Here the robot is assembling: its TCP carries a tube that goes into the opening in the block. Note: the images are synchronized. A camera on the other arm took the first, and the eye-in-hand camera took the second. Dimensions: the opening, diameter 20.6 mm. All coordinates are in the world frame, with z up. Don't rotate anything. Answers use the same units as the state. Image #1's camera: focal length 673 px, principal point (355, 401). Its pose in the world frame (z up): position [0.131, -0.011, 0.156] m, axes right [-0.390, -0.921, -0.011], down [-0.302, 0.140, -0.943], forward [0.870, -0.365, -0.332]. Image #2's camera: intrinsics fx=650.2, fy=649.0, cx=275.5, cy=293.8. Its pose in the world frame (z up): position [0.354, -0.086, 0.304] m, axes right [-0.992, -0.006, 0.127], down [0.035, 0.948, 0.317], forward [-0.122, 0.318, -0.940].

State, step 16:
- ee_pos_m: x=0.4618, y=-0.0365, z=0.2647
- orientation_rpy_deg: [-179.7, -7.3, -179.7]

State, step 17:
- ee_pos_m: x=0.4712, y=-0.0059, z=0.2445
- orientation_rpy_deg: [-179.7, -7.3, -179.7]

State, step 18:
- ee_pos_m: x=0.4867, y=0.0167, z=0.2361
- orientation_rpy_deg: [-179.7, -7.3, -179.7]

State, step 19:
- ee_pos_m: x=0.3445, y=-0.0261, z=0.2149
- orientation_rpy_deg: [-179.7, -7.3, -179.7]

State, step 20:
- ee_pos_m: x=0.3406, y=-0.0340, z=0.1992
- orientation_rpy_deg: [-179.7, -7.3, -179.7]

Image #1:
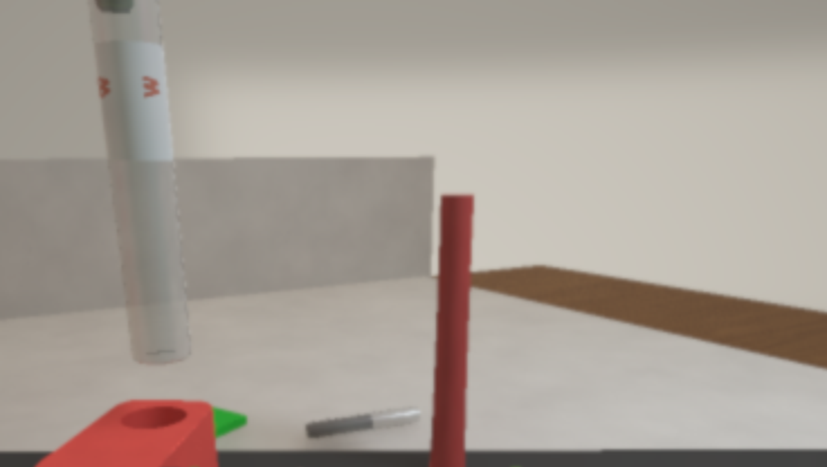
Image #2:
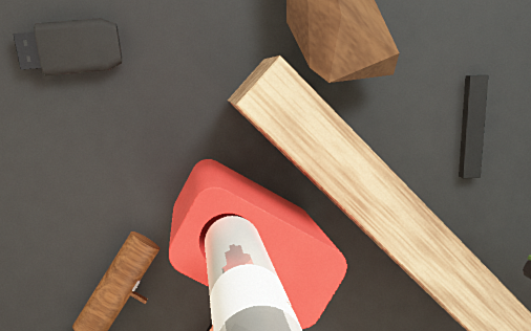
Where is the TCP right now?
x=0.3406, y=-0.0340, z=0.1992

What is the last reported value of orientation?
[-179.7, -7.3, -179.7]

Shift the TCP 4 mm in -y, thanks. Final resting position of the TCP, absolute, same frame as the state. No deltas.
x=0.3406, y=-0.0380, z=0.1992
